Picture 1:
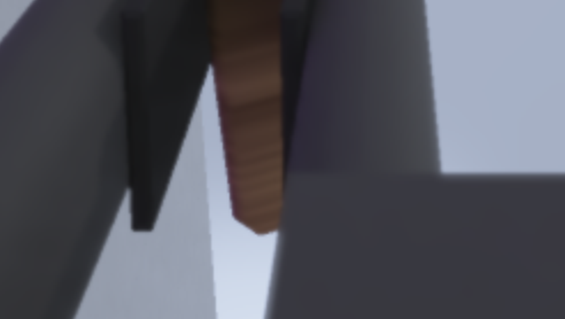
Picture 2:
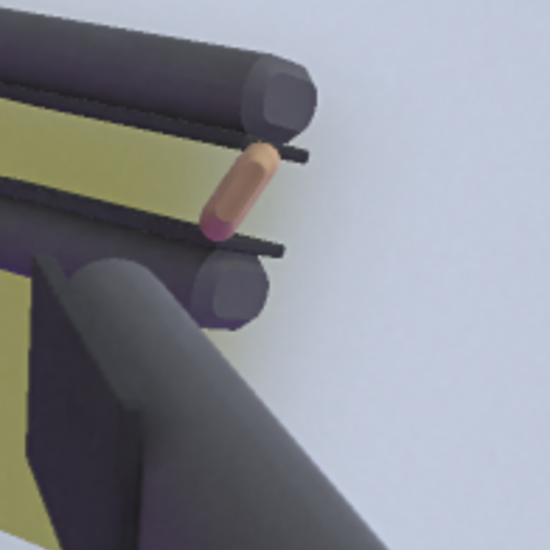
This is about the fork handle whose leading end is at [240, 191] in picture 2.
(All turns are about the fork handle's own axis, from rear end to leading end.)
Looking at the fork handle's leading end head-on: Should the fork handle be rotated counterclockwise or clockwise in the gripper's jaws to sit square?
Counterclockwise

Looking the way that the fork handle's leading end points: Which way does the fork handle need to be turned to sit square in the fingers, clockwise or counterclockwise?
Clockwise

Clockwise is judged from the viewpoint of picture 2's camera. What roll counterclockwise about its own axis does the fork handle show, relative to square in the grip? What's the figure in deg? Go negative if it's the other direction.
-20

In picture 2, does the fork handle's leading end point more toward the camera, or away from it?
Toward
